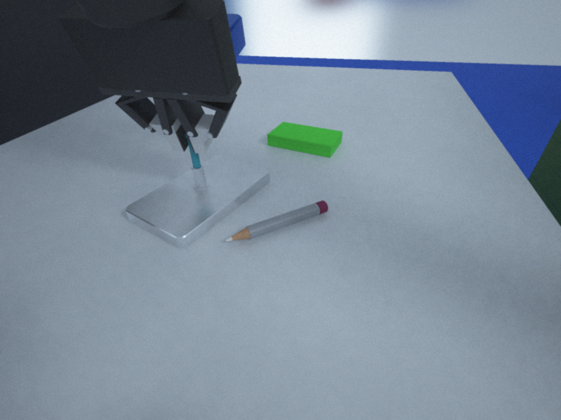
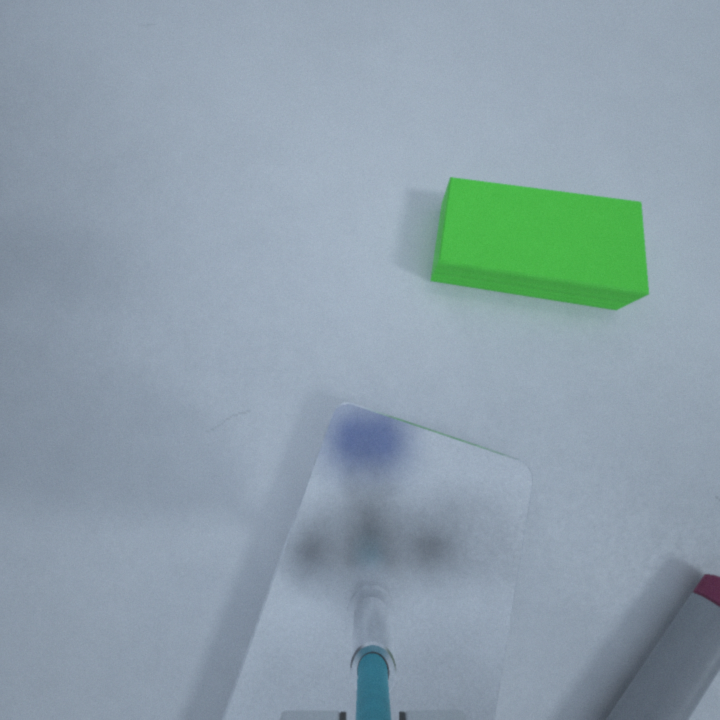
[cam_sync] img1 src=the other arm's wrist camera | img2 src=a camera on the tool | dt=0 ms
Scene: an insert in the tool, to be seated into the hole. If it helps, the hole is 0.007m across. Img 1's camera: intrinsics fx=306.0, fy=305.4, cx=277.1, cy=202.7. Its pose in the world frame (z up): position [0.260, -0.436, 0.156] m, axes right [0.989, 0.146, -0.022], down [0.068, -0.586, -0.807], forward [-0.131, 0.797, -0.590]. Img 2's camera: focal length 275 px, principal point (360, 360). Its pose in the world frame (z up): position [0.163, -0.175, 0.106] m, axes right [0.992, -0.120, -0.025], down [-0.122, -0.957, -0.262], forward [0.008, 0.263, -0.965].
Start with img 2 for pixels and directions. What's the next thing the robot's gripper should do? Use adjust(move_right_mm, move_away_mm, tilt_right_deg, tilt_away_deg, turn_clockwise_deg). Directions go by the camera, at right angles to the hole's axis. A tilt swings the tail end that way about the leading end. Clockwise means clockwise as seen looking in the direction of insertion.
adjust(0.1, 0.1, 0, 0, 0)
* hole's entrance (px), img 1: (197, 166)
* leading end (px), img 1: (197, 166)
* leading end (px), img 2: (372, 671)
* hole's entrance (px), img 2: (373, 671)
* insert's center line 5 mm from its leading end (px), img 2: (372, 692)
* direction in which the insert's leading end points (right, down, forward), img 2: [0.03, 0.27, 0.96]
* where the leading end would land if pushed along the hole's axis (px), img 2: (372, 671)
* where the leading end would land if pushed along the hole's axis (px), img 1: (197, 166)
